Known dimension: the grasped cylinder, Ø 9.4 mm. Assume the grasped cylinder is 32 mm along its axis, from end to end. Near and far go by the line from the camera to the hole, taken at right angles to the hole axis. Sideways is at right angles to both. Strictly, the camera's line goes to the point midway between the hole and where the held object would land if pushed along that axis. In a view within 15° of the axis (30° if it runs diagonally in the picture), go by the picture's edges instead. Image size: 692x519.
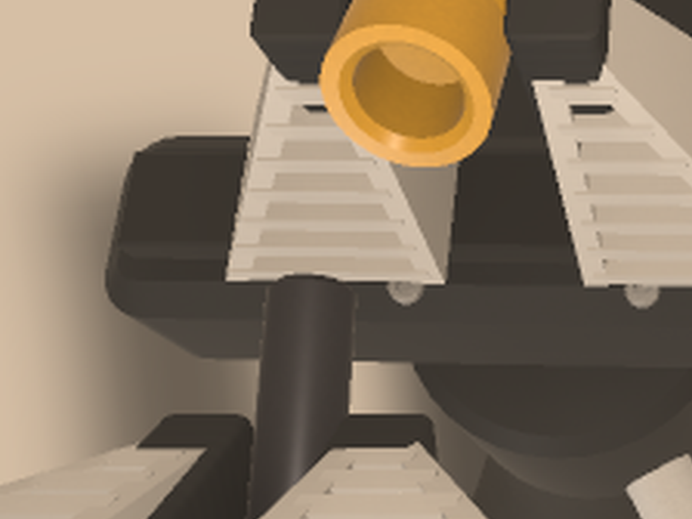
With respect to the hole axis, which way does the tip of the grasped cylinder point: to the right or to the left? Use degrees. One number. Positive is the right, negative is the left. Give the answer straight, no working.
-16
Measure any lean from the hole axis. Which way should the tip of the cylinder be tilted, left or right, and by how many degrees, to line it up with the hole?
Right, 16 degrees
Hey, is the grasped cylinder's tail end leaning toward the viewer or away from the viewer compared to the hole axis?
Away
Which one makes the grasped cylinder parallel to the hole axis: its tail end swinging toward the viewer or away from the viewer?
Toward
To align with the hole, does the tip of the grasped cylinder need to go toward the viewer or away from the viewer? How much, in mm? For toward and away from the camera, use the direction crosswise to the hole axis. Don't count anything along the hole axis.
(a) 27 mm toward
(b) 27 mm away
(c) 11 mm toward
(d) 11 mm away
a
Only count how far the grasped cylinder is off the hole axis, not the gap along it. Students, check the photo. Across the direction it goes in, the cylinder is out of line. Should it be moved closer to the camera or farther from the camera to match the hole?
Closer
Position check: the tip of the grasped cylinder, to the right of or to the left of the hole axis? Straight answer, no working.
Left
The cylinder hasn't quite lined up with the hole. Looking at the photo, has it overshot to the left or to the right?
It has overshot to the left.
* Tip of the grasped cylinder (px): (312, 284)
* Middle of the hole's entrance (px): (406, 99)
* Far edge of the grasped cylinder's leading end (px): (305, 294)
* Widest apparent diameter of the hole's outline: 118 px
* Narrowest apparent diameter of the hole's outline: 87 px
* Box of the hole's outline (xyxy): [350, 51, 463, 144]
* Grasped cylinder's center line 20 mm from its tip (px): (298, 466)
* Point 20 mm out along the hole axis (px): (352, 242)
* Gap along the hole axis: 3 mm
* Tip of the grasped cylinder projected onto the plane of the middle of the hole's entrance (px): (319, 267)
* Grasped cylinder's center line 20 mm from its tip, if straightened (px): (254, 429)
